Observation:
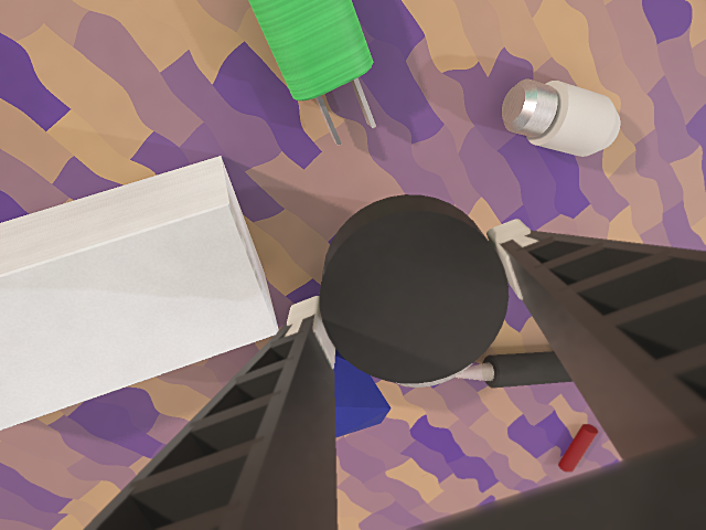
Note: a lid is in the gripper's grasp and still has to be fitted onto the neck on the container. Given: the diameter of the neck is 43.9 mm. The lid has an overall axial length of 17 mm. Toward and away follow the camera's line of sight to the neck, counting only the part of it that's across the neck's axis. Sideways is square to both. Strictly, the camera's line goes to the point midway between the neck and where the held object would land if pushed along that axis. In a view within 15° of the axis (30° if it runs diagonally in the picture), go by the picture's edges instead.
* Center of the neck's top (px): (434, 339)

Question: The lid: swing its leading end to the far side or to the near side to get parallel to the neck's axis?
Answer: Near side

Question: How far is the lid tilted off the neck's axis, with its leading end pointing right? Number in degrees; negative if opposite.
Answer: +8
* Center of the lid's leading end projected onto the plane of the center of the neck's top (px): (392, 254)
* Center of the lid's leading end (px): (407, 277)

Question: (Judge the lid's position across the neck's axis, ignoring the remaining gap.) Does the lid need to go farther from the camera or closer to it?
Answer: Farther from the camera, by 38.6 mm.

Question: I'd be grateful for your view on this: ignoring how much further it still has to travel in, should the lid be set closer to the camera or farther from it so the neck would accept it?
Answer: farther
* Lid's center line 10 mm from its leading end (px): (411, 291)
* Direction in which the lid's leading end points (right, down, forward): [0.00, -0.35, 0.94]
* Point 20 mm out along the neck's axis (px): (459, 378)
